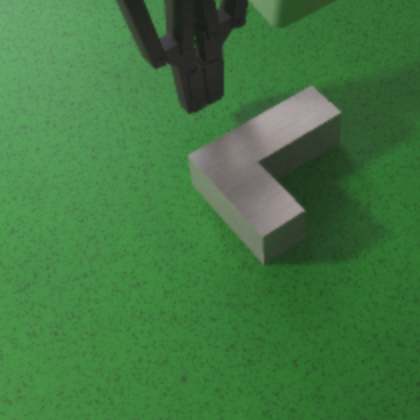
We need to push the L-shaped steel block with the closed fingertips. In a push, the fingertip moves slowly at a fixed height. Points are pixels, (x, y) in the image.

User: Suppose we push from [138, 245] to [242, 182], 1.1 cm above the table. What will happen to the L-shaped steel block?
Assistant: It slides along with almost no turn.
